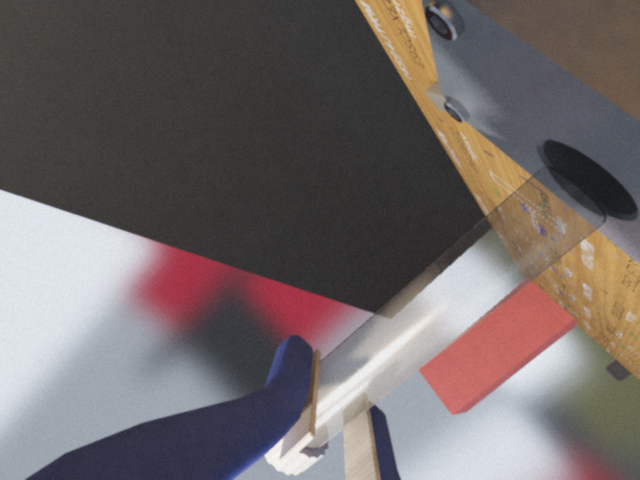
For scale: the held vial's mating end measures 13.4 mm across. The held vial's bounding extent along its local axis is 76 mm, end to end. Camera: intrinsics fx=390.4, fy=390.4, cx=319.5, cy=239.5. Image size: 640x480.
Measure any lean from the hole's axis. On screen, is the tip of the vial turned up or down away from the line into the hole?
down
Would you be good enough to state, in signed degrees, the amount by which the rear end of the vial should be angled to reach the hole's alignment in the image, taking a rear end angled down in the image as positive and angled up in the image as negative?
+2°
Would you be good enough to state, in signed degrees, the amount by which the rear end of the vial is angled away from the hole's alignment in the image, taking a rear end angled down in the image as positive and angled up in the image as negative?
-2°
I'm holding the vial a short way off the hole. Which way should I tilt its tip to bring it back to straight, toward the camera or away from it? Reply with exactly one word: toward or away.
away
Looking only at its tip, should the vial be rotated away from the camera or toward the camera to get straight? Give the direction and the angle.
Away from the camera, 3°
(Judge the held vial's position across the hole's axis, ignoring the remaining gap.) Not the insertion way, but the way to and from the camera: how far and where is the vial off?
4.8 mm too far from the camera
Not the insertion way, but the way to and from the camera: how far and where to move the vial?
4.8 mm closer to the camera
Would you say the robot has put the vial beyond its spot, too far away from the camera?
Yes
